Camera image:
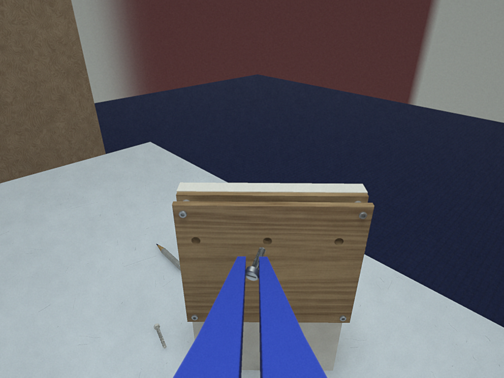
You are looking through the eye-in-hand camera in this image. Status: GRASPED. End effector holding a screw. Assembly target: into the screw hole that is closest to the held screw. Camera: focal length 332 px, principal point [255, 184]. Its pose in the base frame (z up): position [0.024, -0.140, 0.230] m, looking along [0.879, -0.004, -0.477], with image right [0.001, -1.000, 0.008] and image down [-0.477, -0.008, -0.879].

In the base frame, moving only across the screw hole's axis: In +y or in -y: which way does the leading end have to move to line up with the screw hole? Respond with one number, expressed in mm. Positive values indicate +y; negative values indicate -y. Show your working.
Move right ≈ 2.9 mm, along [0.00, -1.00, 0.05]
Move away from the camera ≈ 0.4 mm, along [0.00, -0.05, -1.00]
y: 2.9 × -1.0 + 0.4 × -0.05 = -2.9 mm
Answer: -2.9

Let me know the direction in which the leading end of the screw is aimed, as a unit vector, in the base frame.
[0.93, -0.33, 0.18]

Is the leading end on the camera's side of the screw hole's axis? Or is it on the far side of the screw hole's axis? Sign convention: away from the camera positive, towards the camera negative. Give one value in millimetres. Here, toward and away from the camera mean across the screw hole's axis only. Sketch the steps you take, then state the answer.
Leading end at [262, 249], screw hole at [267, 241]
Gap along the axis ≈ 7.6 mm
Pushed straight in, it lands at [262, 240]
Its miss has a component of 0.5 px towards the camera
Scale that way ≈ 1.41 px/mm
Offset = 0.5 / 1.41 = 0.4 mm
Answer: -0.4

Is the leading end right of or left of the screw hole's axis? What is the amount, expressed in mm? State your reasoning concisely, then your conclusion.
Leading end at [262, 249], screw hole at [267, 241]
Gap along the axis ≈ 7.6 mm
Pushed straight in, it lands at [262, 240]
Its miss has a component of 5.1 px left
Scale that way ≈ 1.77 px/mm
Offset = 5.1 / 1.77 = 2.9 mm
Answer: 2.9 mm left

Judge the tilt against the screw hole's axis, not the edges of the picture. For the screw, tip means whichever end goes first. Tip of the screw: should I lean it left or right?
Left.

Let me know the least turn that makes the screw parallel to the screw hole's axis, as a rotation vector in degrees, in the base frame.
[0, 11, 19]

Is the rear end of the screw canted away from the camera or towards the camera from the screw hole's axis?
Away

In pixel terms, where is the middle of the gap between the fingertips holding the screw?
[252, 264]

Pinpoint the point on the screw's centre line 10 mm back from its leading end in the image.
[256, 263]

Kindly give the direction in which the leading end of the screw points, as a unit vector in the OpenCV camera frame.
[0.33, -0.60, 0.73]

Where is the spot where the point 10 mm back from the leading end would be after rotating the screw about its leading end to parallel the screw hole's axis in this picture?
[262, 262]
